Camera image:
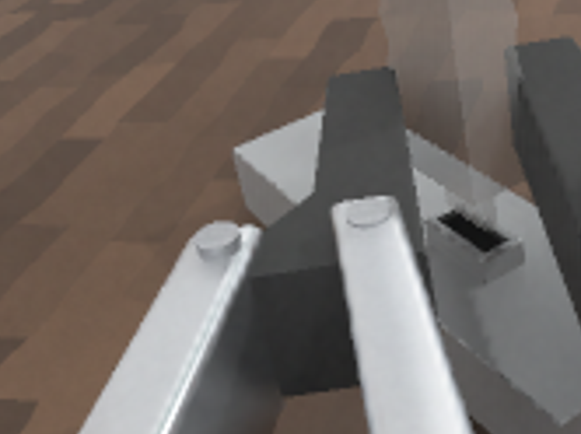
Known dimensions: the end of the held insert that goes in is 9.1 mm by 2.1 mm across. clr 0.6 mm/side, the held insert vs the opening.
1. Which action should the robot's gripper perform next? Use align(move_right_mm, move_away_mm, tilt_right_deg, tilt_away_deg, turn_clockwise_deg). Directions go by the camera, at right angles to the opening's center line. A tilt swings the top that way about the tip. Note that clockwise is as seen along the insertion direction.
align(-0.2, 0.3, 0, 0, 0)
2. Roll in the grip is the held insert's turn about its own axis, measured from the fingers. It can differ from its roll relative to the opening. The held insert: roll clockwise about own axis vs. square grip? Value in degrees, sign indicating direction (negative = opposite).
-29.6
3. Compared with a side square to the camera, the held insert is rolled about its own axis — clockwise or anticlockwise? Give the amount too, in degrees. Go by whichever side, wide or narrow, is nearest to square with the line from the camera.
33.6° anticlockwise
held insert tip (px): [471, 215]
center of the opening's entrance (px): [471, 229]
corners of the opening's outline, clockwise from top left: [440, 219], [459, 209], [504, 239], [485, 250]
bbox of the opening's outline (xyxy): [440, 209, 504, 250]
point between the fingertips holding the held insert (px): [455, 108]
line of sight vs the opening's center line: 54.6°
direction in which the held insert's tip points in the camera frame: [0.16, 0.86, 0.48]
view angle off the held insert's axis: 55.4°
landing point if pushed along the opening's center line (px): [473, 230]
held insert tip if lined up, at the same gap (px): [470, 214]
